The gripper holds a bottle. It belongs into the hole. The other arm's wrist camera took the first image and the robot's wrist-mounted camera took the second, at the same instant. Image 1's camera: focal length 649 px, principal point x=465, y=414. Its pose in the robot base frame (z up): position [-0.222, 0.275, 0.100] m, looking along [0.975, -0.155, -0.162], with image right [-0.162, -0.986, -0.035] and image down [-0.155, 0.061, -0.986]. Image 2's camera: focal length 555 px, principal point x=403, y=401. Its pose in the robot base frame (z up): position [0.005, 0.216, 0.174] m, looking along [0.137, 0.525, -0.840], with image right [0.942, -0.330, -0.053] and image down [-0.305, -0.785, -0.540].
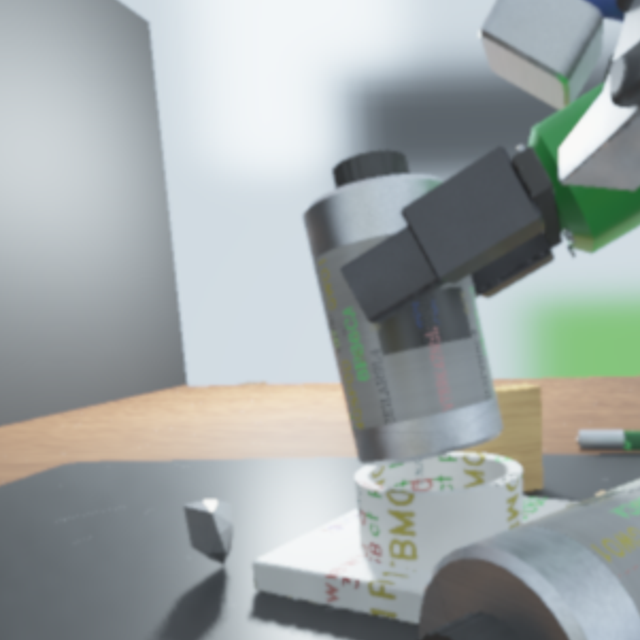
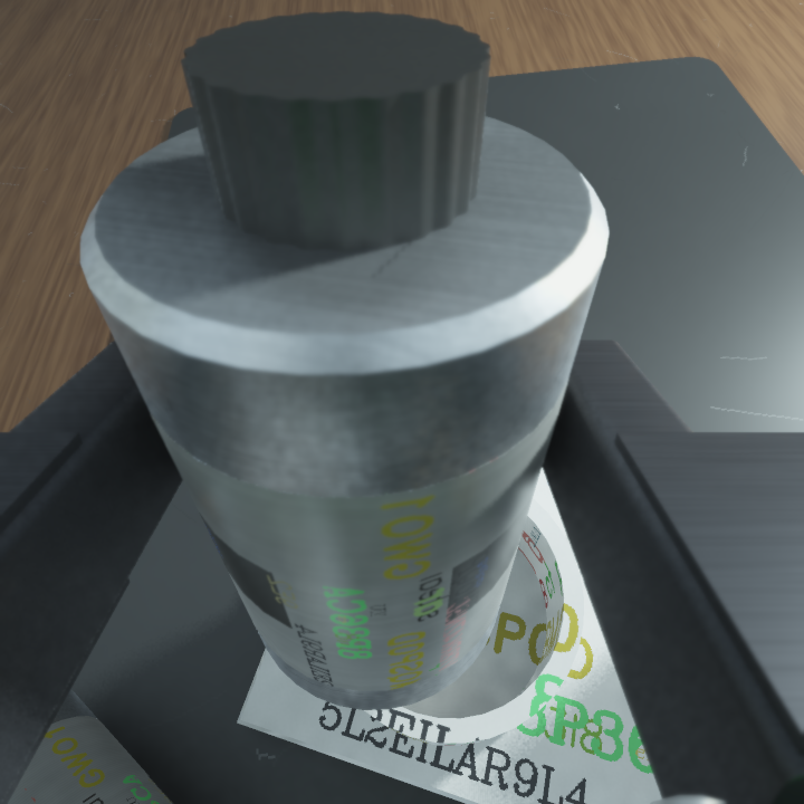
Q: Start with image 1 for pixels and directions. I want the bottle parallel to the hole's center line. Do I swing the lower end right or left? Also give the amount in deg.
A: 9.9° left
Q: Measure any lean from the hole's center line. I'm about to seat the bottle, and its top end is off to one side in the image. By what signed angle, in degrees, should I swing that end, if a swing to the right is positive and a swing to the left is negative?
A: 9.9°
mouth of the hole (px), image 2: x=446, y=586
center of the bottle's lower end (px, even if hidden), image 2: x=377, y=579
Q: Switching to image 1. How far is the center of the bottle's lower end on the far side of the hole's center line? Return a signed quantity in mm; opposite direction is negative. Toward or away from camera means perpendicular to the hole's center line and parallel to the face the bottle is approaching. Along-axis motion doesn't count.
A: -15
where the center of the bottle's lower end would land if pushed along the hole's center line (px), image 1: x=433, y=481
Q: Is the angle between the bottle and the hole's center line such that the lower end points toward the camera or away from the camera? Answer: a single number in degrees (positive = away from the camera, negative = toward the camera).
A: -5.4
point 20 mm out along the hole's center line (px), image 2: x=447, y=561
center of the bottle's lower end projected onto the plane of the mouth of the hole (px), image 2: x=382, y=593
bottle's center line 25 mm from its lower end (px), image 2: x=373, y=518
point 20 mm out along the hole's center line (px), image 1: x=436, y=419
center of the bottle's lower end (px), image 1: x=432, y=448
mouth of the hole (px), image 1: x=438, y=470
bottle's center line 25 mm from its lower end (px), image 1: x=416, y=380
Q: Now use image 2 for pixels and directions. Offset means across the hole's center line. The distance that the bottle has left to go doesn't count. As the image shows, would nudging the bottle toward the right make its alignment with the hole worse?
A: No
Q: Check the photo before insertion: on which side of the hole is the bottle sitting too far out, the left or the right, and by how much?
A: The left, 15 mm
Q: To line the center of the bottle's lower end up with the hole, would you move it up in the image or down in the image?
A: up
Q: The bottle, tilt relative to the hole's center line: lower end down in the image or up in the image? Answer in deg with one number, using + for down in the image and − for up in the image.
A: 10.8
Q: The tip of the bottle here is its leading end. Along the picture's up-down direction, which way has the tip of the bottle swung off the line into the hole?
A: Downward
